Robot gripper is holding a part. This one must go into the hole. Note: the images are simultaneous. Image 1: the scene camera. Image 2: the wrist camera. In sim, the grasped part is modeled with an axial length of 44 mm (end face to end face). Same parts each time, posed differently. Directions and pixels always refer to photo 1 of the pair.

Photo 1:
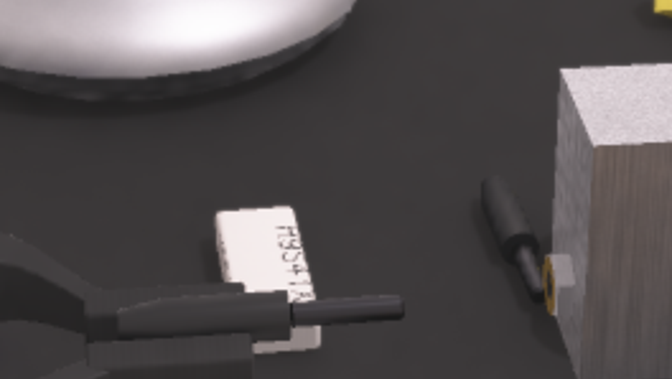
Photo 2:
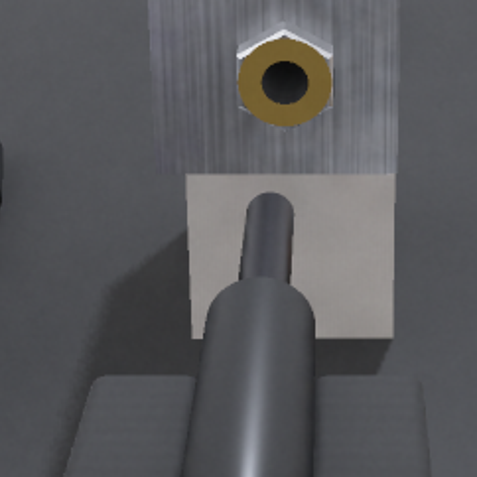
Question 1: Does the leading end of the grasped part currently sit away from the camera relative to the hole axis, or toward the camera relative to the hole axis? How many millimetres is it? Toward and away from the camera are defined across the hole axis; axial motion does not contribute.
away, 1.7 mm
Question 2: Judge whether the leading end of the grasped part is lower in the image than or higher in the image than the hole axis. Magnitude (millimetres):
lower, 1.9 mm
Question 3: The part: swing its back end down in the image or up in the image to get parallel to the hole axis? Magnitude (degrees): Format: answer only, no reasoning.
0 degrees
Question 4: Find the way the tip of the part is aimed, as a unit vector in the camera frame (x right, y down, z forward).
[0.99, -0.06, 0.16]
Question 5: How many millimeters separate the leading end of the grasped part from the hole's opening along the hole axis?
23.0 mm

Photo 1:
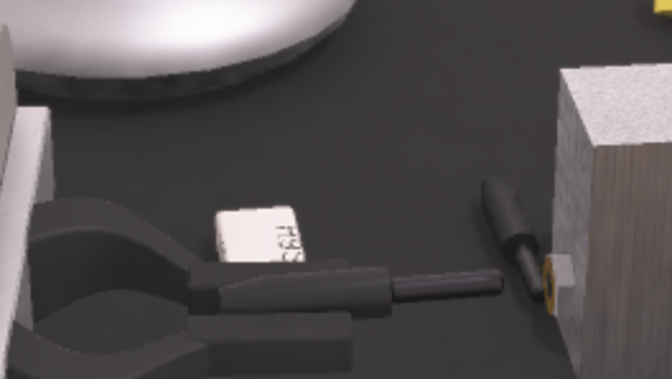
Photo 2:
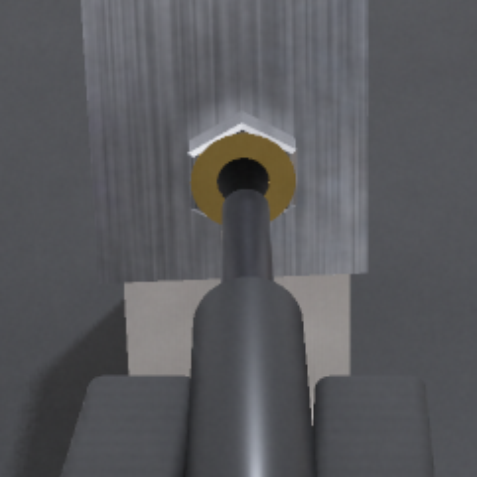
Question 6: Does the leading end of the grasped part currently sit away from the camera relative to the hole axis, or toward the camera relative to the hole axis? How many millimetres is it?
toward, 0.8 mm
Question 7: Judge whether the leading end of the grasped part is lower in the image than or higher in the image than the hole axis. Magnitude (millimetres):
higher, 0.9 mm
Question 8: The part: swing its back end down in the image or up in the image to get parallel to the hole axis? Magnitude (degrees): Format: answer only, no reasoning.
up, 1 degree
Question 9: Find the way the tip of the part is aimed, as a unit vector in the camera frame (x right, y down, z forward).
[0.99, -0.07, 0.15]
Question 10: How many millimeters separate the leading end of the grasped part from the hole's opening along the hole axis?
7.5 mm

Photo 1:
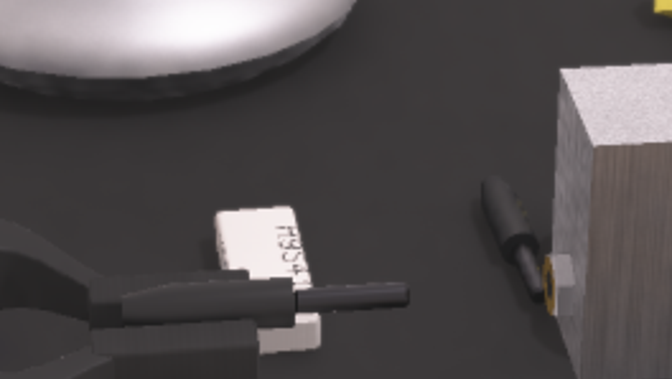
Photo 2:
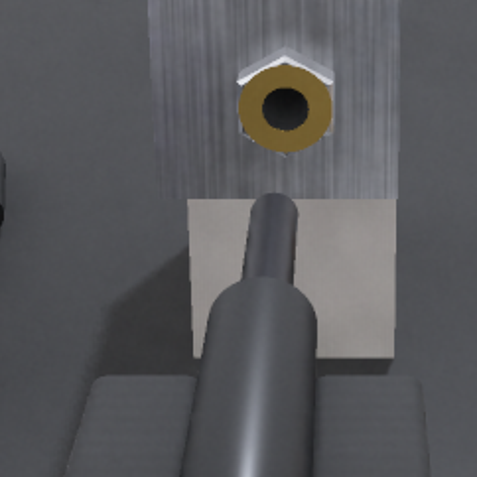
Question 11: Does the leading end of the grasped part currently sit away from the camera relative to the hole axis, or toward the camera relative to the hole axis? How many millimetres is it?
0.0 mm
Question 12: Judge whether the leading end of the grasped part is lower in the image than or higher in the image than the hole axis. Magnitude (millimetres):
0.0 mm
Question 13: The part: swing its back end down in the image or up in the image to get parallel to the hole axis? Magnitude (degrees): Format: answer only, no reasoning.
0 degrees
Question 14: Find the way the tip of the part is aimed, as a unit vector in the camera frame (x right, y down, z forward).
[0.99, -0.05, 0.16]
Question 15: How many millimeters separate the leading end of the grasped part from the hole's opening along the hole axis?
22.3 mm

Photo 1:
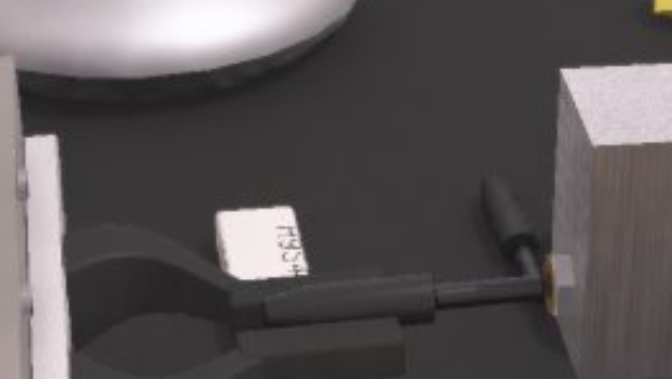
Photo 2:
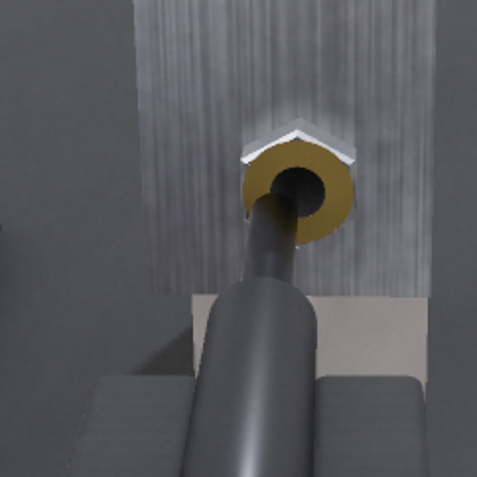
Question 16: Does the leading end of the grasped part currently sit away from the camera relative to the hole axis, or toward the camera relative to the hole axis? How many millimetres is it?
away, 2.4 mm
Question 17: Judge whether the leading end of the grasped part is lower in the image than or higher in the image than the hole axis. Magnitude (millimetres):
lower, 0.2 mm
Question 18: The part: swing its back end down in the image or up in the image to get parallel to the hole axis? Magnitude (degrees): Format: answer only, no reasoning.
up, 2 degrees
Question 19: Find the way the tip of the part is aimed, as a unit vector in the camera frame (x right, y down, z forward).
[0.98, -0.08, 0.17]
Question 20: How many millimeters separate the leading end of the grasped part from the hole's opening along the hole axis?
0.5 mm

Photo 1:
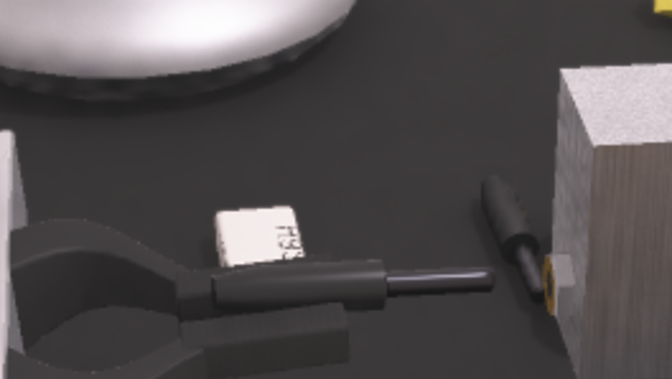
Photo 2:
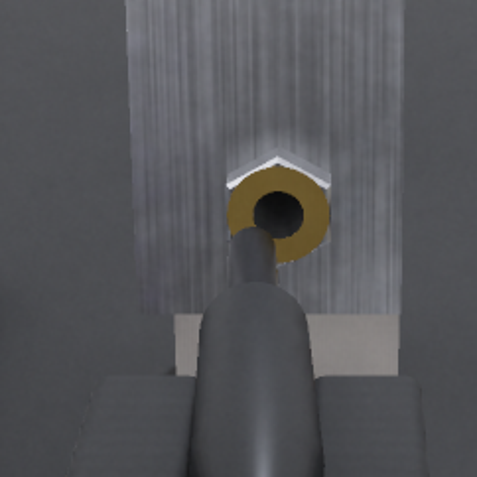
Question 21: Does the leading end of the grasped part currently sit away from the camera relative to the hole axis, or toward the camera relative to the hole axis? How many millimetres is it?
away, 1.2 mm
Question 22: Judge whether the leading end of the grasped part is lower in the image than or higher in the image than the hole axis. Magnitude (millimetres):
higher, 1.5 mm
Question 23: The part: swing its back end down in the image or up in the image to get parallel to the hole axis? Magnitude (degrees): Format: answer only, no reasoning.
down, 1 degree
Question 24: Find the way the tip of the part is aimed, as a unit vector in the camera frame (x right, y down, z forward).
[0.97, -0.03, 0.25]
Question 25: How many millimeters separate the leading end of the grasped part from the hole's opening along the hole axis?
8.6 mm

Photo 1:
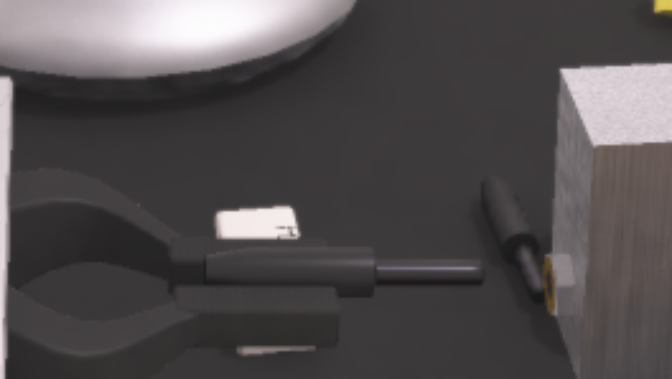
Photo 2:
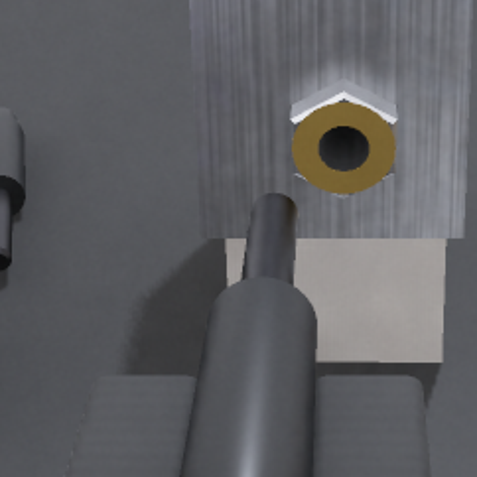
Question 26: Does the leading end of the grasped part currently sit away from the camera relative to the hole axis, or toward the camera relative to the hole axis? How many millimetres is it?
away, 5.3 mm
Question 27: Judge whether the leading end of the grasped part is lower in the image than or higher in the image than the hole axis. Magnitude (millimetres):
higher, 2.5 mm
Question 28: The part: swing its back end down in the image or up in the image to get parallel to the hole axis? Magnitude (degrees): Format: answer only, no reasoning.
down, 4 degrees
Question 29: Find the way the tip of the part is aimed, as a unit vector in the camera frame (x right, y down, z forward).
[0.98, 0.02, 0.19]
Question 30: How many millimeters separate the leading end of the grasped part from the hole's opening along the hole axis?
9.5 mm
